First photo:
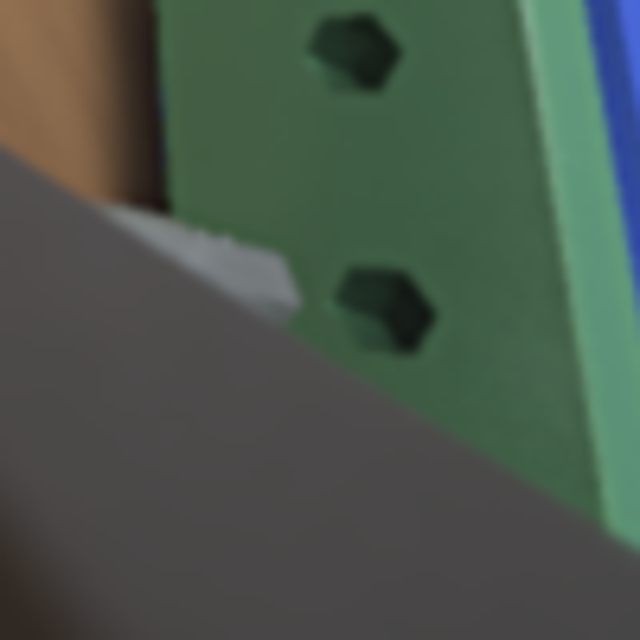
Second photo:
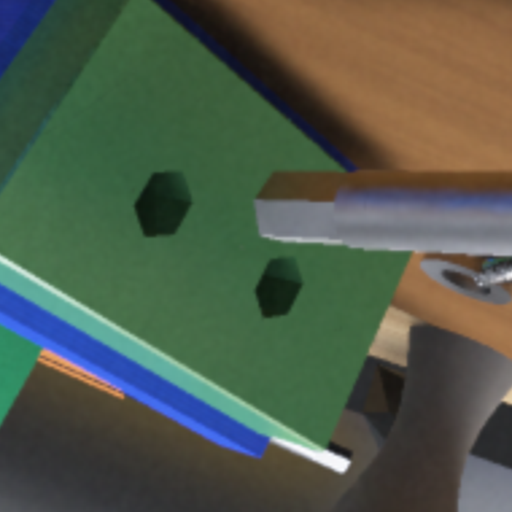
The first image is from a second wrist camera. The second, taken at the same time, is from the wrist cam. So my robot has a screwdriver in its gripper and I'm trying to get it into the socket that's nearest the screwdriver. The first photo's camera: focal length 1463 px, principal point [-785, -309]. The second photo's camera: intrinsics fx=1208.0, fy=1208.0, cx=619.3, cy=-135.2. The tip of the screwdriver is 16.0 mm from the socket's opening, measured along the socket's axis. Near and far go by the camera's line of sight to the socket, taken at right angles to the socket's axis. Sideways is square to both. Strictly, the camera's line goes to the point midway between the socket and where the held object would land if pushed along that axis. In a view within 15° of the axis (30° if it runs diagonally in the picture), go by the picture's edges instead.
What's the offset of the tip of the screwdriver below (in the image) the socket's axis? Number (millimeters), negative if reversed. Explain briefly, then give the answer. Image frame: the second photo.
Tip at [276, 206], socket at [164, 203]
Gap along the axis ≈ 16.0 mm
Pushed straight in, it lands at [162, 186]
Its miss has a component of 16.7 px toward the top of the picture
Scale that way ≈ 10.59 px/mm
Offset = 16.7 / 10.59 = 1.6 mm
Final answer: -1.6

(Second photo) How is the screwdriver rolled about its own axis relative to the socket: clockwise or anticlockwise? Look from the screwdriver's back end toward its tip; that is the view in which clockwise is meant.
clockwise

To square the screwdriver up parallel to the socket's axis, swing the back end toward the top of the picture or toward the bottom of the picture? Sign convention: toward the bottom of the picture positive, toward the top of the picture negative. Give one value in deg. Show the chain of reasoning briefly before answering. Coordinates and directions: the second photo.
Tip at [276, 206]
20 mm back along its center line: [449, 211]
If it were straight, that would be at [443, 234]
The difference has a component of 23.8 px toward the top of the picture
At about 12.36 px/mm, that's 23.8 / 12.36 = 1.9 mm
Its back end leans asin(1.9 / 20) = 5° that way, so its tip points toward the bottom of the picture
Final answer: 5

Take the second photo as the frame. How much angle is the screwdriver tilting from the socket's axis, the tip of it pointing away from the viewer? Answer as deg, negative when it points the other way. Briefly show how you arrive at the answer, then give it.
If it were straight, the screwdriver would be seen about 44° from end-on
It's seen about 46° from end-on
Its back end leans 46 - 44 = 2° away from the viewer, so its tip points toward the viewer
Final answer: -2
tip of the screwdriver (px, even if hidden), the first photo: [255, 291]
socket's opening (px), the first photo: [382, 309]
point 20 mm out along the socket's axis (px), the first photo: [243, 265]
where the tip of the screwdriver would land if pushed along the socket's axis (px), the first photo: [365, 324]

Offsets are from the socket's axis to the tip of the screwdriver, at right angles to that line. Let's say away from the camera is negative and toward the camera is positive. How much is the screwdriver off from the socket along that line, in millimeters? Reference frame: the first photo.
-0.9 mm

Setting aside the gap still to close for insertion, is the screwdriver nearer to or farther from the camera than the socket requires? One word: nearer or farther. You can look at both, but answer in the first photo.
farther
